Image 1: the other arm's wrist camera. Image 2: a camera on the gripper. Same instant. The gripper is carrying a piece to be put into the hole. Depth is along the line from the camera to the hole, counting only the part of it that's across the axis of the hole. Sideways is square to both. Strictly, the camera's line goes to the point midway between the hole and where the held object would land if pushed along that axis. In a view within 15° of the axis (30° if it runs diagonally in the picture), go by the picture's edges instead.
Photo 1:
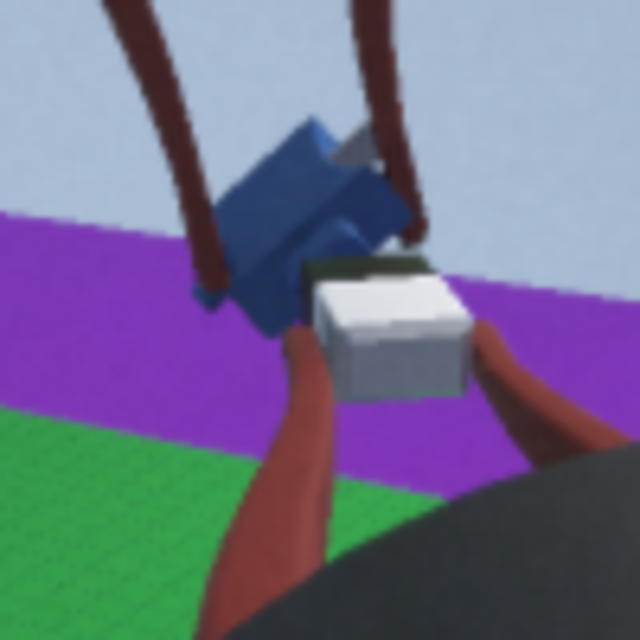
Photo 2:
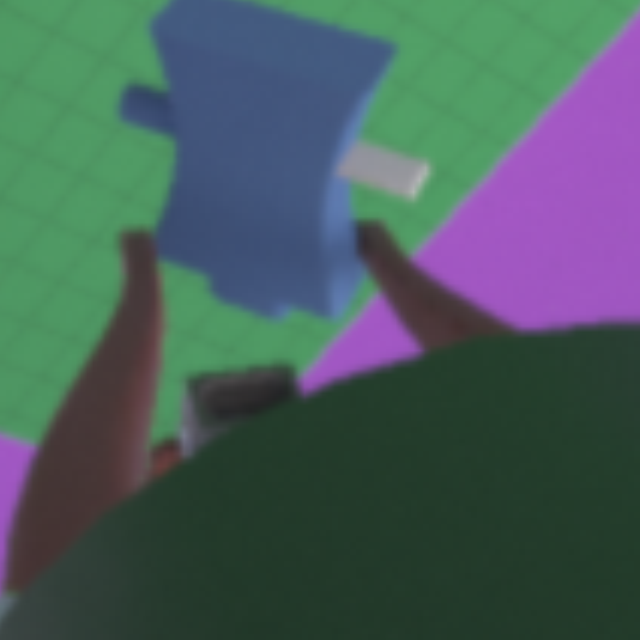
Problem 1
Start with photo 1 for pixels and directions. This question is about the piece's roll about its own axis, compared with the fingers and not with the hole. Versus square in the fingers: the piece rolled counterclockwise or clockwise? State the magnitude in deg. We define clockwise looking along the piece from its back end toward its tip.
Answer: clockwise, 30.9°
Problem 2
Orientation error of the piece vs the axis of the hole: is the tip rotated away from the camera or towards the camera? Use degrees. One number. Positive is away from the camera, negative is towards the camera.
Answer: -1.6
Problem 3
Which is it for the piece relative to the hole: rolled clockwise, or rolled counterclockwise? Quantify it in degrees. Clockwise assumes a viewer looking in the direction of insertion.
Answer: clockwise, 39.1°
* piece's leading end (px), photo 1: (330, 266)
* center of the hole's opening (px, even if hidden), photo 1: (361, 292)
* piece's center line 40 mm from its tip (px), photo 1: (271, 196)
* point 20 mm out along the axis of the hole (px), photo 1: (330, 241)
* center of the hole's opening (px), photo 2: (247, 395)
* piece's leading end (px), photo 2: (251, 297)
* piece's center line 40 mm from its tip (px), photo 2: (271, 42)
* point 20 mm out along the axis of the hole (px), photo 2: (263, 295)
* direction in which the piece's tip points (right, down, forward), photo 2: [0.01, 0.73, 0.69]
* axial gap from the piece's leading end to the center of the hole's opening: 17.0 mm
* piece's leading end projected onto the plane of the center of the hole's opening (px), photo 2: (238, 381)
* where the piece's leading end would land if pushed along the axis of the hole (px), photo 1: (357, 311)
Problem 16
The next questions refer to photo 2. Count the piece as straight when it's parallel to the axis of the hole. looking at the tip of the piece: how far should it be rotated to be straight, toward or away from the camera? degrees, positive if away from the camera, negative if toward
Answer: +2.1°
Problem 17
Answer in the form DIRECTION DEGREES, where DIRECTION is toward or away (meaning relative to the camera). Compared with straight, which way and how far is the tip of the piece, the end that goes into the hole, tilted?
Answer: toward 2.1
